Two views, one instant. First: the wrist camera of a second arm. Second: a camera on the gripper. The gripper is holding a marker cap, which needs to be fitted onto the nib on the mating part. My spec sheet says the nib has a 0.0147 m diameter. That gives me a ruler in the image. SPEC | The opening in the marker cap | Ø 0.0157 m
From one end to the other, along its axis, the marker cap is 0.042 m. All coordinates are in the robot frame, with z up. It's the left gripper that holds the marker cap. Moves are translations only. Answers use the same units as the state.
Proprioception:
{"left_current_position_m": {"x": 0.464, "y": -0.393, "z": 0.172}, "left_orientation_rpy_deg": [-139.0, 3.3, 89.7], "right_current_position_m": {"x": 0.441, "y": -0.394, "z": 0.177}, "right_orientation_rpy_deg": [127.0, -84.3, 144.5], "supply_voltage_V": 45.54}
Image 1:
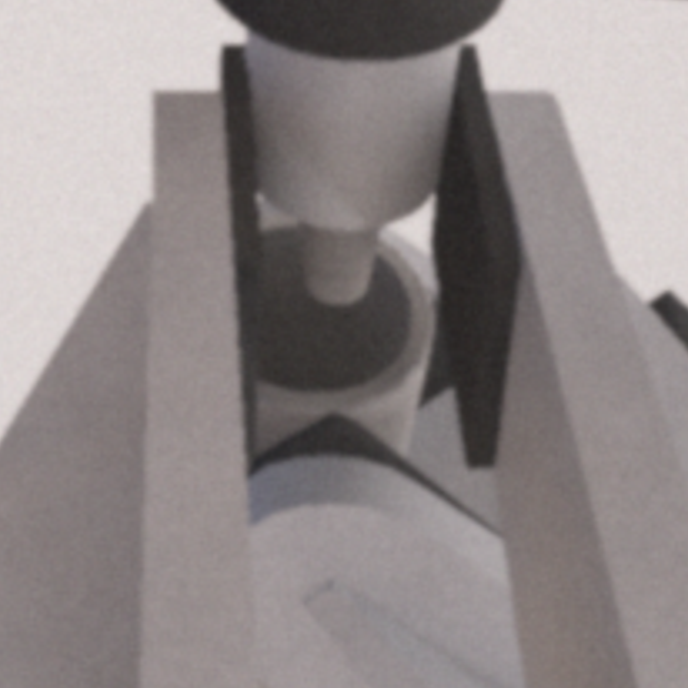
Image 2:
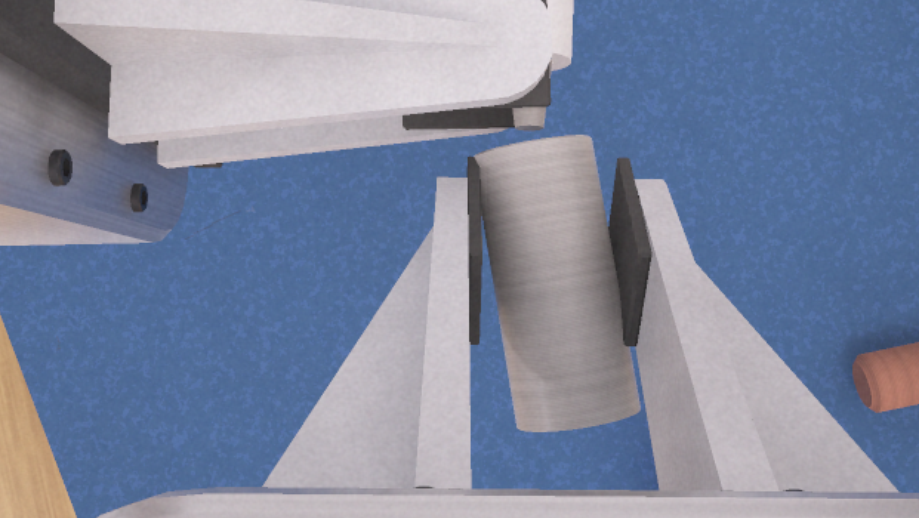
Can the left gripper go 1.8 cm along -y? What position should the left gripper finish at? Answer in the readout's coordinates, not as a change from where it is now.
{"x": 0.464, "y": -0.411, "z": 0.172}
